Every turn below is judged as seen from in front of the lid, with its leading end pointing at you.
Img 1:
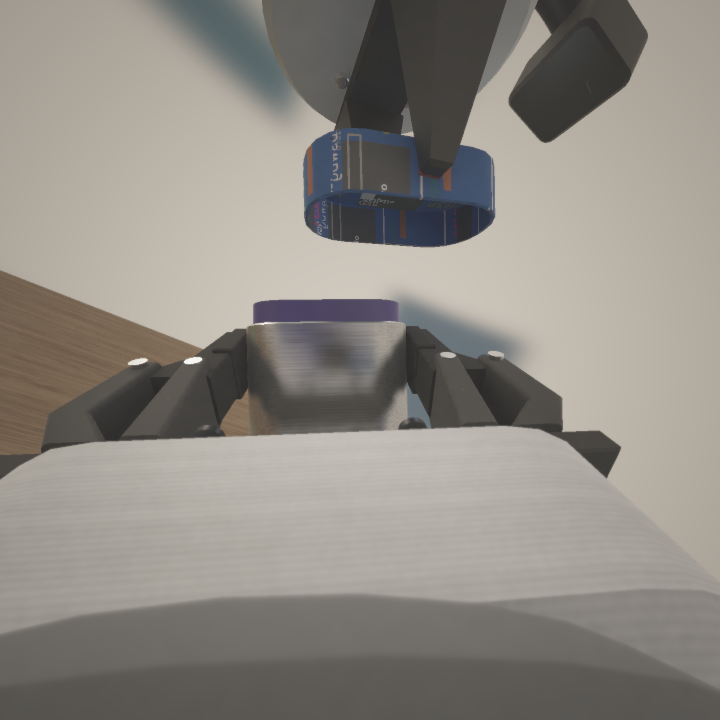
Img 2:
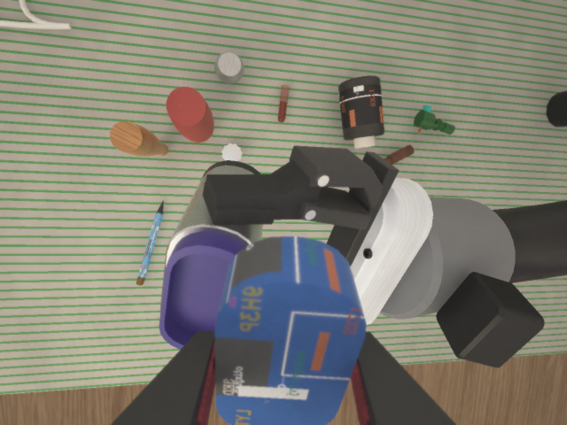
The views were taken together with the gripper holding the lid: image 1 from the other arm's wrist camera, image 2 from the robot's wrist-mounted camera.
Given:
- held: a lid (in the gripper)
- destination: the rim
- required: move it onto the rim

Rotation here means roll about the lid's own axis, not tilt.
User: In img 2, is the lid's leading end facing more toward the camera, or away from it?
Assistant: away
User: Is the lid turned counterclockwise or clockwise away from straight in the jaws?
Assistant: counterclockwise
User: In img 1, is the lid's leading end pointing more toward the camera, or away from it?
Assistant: toward
